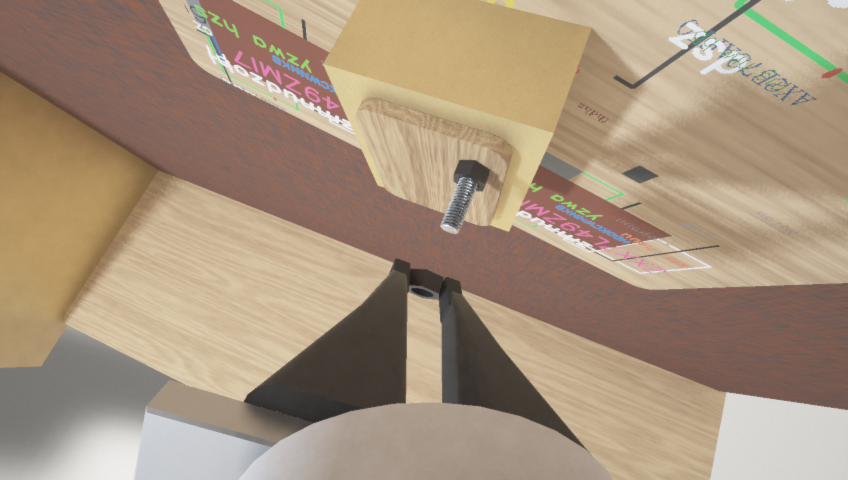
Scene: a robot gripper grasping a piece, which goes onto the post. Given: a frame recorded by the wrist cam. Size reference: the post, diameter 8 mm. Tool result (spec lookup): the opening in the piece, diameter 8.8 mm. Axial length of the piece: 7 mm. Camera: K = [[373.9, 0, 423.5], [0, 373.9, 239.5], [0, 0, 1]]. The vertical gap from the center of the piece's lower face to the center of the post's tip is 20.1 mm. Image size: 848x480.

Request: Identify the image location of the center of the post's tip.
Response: (449, 229)

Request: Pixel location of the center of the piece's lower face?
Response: (427, 275)

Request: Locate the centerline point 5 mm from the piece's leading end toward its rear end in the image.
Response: (423, 288)

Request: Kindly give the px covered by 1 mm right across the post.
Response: 2.6

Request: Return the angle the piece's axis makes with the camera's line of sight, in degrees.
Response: 70.8

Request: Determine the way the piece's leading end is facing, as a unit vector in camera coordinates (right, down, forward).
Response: [0.27, -0.87, 0.41]

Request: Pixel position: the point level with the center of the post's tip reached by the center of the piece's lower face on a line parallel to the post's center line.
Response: (446, 228)

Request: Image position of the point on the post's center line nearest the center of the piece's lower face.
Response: (429, 276)

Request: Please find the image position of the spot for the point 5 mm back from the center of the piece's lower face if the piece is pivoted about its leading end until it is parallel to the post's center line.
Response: (422, 288)

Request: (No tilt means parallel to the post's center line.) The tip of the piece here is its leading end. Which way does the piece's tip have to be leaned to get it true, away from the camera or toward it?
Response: Toward

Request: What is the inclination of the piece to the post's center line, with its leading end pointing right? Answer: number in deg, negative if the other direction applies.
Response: -6.0

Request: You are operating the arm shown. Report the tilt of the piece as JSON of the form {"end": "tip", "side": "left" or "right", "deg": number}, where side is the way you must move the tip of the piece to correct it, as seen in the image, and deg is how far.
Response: {"end": "tip", "side": "right", "deg": 6.0}
